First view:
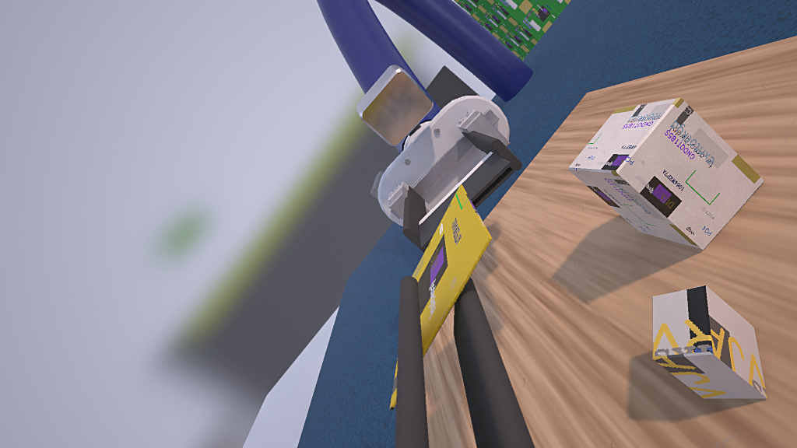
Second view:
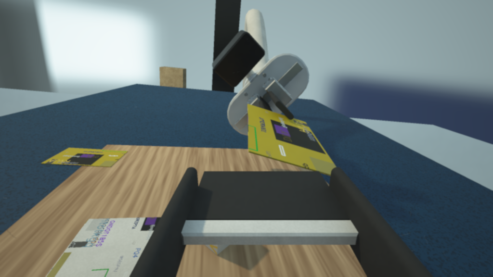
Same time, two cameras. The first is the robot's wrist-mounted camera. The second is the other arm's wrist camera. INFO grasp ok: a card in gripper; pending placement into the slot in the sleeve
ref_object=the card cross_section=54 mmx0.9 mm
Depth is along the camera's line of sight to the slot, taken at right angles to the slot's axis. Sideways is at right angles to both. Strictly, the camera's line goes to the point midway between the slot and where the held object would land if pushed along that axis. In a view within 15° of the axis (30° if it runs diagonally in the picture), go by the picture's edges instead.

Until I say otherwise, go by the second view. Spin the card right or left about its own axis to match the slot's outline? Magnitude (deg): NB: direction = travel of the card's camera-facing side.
18 degrees left
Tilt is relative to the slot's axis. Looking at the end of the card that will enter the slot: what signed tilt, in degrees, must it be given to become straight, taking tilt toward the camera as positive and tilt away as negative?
5°
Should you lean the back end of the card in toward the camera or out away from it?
away
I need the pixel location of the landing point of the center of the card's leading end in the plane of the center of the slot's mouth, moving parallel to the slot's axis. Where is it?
(299, 169)
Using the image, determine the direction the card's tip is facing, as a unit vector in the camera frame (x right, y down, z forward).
[0.00, 0.42, -0.91]
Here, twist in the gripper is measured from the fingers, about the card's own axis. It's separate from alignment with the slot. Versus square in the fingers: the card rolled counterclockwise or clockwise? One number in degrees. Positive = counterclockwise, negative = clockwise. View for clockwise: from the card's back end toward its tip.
-26
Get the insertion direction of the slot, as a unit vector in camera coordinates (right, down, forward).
[0.00, 0.34, -0.94]
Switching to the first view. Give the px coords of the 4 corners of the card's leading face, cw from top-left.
(459, 186), (460, 187), (412, 279), (410, 278)
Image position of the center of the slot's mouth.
(467, 209)
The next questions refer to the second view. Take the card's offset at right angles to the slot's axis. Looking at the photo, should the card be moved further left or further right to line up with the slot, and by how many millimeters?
Further left, 19.2 mm
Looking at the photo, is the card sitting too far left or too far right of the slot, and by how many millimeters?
Too far right, 19.2 mm
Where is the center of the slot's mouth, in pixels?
(261, 175)
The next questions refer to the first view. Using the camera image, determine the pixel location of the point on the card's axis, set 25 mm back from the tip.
(435, 251)
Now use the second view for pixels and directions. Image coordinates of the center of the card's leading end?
(297, 165)
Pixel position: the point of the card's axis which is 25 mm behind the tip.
(289, 144)
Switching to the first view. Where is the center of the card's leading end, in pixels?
(434, 235)
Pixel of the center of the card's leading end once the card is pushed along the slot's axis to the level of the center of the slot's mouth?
(434, 232)
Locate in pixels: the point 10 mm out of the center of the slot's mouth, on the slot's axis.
(470, 215)
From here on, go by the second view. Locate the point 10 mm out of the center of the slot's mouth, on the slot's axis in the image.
(260, 166)
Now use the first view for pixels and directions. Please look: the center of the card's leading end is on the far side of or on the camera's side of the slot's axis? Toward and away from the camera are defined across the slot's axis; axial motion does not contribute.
Far side
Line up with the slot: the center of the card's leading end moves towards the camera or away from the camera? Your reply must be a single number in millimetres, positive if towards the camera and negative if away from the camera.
5.1
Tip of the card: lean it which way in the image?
Left
